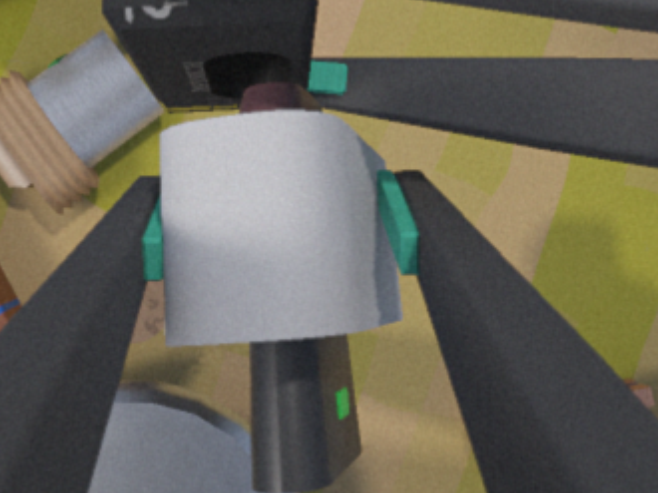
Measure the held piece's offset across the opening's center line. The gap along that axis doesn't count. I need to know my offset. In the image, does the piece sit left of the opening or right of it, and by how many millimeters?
Right of it, 5.6 mm
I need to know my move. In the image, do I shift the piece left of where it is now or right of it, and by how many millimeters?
Left of it, 5.6 mm
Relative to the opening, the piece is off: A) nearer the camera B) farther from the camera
A
